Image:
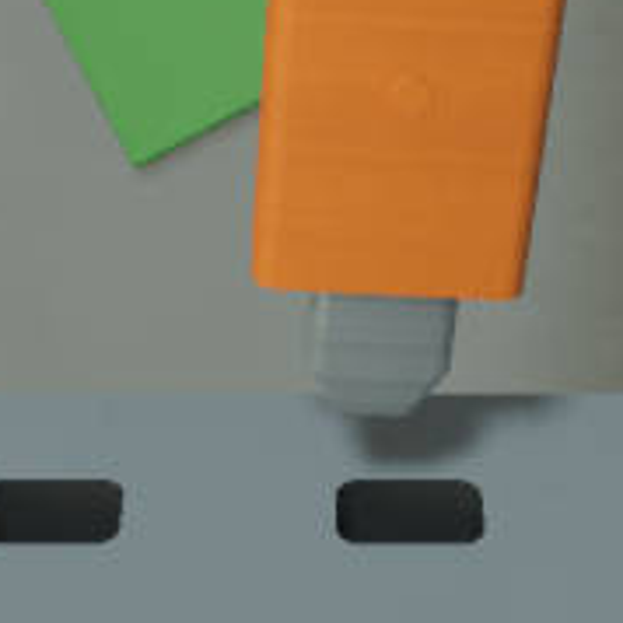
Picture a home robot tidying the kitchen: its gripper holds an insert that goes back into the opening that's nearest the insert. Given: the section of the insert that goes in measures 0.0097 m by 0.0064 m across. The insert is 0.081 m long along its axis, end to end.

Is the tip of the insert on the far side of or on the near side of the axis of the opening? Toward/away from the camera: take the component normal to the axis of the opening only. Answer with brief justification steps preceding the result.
Leading end at [371, 399], opening at [409, 511]
Gap along the axis ≈ 11.1 mm
Pushed straight in, it lands at [369, 524]
Its miss has a component of 14.4 px to the near side
Scale that way ≈ 8.75 px/mm
Offset = 14.4 / 8.75 = 1.6 mm
So: Near side
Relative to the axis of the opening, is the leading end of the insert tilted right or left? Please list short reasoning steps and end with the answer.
Leading end at [371, 399]
20 mm back along its center line: [398, 144]
If it were straight, that would be at [375, 146]
The difference has a component of 22.7 px right
At about 15.68 px/mm, that's 22.7 / 15.68 = 1.4 mm
Its tail end leans asin(1.4 / 20) = 4° that way, so its leading end points left
So: Left
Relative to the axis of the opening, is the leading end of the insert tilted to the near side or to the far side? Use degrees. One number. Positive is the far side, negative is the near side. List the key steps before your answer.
Leading end at [371, 399]
20 mm back along its center line: [398, 144]
If it were straight, that would be at [375, 146]
The difference has a component of 3.2 px to the far side
At about 7.75 px/mm, that's 3.2 / 7.75 = 0.4 mm
Its tail end leans asin(0.4 / 20) = 1° that way, so its leading end points to the near side
So: -1
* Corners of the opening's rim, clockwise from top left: [335, 479], [480, 479], [486, 544], [336, 544]
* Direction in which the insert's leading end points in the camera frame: [-0.08, 0.82, 0.57]
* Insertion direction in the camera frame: [-0.01, 0.81, 0.58]
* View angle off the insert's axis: 55 degrees
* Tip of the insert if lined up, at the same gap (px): [413, 387]
